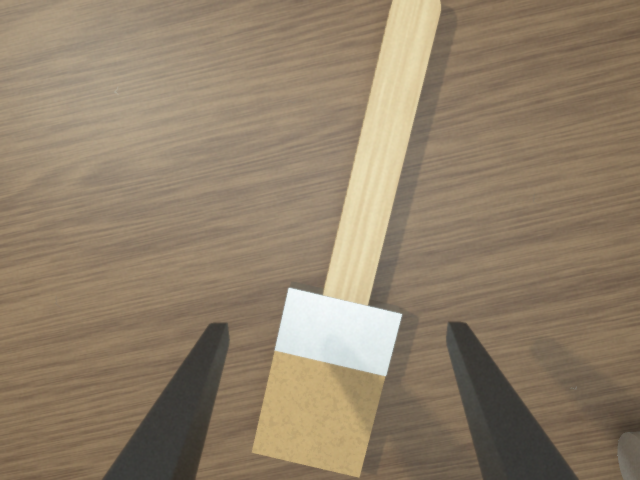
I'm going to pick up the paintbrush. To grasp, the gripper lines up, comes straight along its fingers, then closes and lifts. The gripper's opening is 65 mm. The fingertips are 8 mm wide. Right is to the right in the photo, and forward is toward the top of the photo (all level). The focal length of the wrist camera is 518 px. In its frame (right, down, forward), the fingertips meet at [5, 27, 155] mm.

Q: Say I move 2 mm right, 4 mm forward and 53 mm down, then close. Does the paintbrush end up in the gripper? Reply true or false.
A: true
